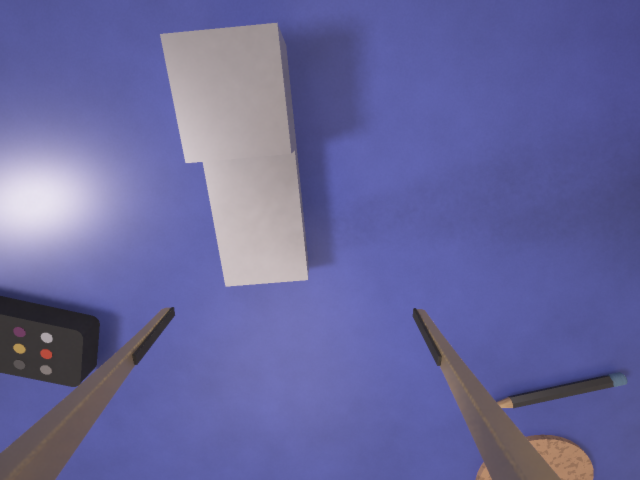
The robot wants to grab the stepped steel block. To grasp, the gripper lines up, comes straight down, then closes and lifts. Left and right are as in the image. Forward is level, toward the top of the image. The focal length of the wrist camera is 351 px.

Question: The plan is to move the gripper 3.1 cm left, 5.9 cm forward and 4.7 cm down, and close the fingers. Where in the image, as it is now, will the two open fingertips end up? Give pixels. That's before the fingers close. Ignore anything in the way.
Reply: (134, 158) and (336, 160)

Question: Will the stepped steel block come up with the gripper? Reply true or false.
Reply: false
